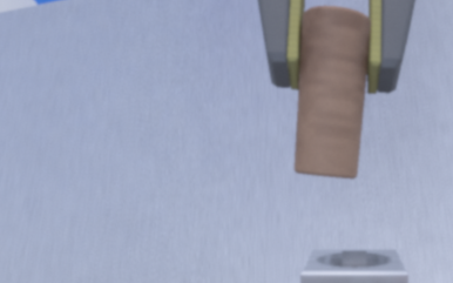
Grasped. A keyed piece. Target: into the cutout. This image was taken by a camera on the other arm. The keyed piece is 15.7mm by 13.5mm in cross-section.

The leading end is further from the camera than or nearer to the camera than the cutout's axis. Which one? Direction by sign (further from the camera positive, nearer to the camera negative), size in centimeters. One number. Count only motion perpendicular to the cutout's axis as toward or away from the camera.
+1.08
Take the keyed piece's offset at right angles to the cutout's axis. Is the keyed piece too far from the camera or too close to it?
Too far from the camera, by 10.8 mm.
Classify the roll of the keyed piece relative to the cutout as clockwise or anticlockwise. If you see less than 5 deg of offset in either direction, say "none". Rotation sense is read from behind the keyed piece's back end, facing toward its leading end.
anticlockwise
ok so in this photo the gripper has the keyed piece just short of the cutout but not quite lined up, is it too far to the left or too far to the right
too far to the left
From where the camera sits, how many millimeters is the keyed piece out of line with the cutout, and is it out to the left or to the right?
5.8 mm, to the left
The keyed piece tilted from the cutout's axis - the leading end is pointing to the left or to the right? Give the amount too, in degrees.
6 deg left
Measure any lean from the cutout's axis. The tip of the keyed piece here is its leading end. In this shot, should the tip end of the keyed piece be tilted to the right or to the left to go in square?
It should be tilted to the right.
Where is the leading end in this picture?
[325, 176]
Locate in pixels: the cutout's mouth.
[354, 259]
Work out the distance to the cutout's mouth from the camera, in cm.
9.7 cm
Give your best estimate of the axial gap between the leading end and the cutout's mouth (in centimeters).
1.59
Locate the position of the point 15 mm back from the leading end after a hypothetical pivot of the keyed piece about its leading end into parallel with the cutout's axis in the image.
[324, 99]
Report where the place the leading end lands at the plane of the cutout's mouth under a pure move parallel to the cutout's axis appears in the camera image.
[326, 250]
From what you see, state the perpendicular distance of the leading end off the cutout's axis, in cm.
1.22
